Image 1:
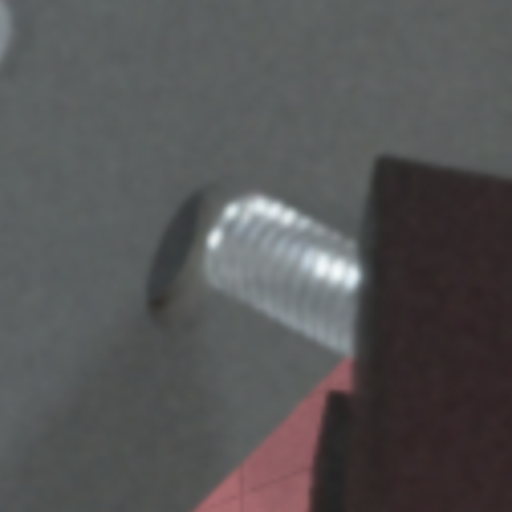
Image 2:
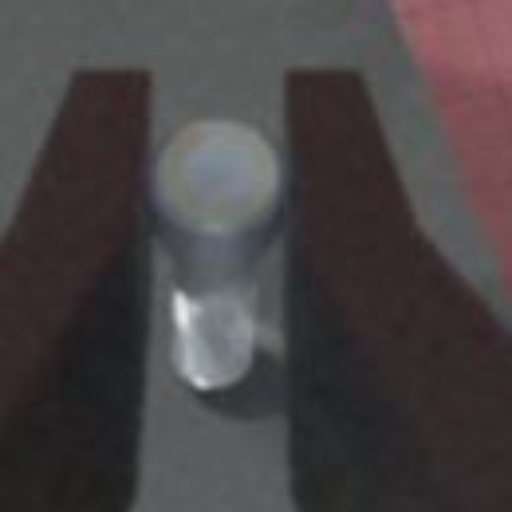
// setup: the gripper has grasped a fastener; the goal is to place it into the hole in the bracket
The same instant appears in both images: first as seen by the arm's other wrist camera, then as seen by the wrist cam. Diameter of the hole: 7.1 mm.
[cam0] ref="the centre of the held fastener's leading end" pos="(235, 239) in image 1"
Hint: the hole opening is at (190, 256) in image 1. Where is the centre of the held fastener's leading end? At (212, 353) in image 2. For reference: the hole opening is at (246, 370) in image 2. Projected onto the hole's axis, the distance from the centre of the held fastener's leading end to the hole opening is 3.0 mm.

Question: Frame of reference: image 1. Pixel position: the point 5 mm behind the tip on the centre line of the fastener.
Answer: (304, 274)
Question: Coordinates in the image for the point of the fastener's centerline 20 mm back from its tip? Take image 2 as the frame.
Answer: (216, 201)
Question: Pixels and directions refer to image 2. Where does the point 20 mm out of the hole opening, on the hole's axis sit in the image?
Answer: (247, 194)
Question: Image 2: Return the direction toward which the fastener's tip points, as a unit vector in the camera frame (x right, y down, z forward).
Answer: [-0.04, 0.67, 0.74]
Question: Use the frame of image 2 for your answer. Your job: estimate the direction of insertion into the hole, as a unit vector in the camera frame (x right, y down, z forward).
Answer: [-0.01, 0.76, 0.65]
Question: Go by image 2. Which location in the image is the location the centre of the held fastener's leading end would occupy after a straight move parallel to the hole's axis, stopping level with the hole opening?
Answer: (212, 378)
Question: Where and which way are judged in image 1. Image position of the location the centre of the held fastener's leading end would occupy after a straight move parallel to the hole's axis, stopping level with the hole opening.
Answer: (191, 220)
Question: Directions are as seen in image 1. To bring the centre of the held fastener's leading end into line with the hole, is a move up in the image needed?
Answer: No
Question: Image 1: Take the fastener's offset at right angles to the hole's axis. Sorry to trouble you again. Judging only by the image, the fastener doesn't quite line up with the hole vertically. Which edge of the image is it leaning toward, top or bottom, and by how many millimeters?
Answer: Top, 2 mm
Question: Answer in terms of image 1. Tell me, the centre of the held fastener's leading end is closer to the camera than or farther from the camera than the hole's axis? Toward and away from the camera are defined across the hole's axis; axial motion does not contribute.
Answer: Closer
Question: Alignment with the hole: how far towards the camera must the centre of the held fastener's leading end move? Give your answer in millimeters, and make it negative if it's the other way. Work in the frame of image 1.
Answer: -2
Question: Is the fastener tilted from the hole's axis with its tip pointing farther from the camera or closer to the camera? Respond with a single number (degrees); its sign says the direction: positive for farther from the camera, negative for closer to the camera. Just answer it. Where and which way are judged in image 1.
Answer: 6
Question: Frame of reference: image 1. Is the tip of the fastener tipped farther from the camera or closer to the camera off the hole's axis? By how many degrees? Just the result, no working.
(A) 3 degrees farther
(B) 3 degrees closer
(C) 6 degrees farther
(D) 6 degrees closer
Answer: C
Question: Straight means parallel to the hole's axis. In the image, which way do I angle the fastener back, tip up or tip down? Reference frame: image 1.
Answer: Tip down
